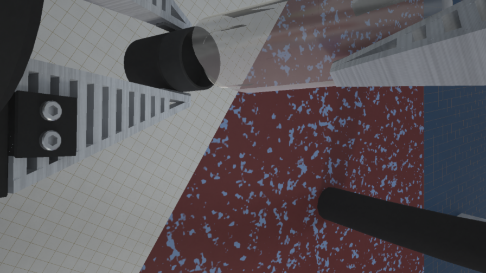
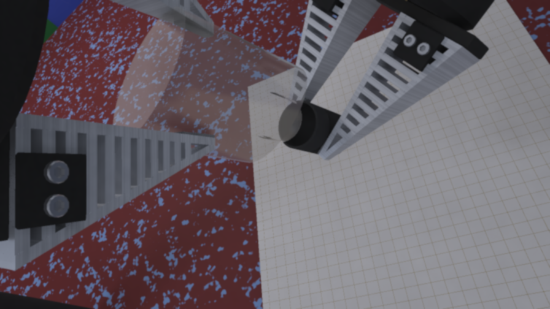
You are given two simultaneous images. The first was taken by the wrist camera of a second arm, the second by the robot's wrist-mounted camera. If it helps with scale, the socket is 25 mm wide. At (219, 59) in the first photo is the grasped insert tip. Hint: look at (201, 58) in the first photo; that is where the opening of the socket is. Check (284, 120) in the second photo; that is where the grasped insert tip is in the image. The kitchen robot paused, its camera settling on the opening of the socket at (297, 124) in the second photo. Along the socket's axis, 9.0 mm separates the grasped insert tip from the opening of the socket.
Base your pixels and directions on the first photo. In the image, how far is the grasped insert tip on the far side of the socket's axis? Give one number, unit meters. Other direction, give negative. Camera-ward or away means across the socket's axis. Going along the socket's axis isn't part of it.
0.000

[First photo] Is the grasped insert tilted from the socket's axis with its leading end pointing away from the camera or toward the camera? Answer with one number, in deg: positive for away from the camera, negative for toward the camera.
0

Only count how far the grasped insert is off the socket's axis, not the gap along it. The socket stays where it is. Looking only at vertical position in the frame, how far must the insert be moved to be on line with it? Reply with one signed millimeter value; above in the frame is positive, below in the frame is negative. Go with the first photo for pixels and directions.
+2 mm

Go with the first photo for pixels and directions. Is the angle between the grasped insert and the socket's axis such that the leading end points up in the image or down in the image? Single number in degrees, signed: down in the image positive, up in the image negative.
0
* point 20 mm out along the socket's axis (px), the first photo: (239, 52)
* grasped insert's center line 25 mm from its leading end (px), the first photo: (270, 51)
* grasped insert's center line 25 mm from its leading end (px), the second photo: (253, 110)
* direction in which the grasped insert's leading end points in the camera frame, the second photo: [0.64, 0.13, 0.76]
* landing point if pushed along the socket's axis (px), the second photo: (294, 123)
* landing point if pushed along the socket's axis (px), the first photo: (202, 62)
